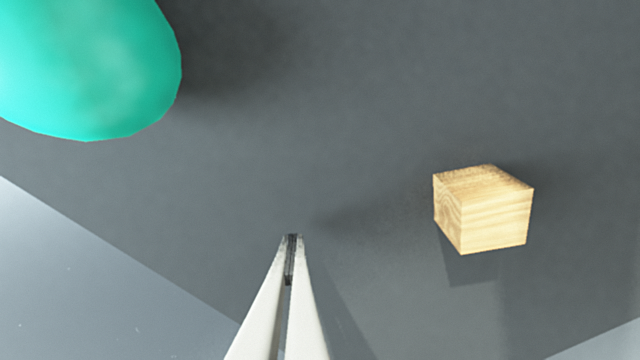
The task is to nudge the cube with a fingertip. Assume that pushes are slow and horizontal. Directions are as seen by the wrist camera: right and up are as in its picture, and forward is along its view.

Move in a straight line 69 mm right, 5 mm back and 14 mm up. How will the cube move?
It slides along with almost no turn.

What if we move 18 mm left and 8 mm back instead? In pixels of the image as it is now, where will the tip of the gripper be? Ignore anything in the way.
[250, 243]

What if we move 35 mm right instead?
[370, 238]
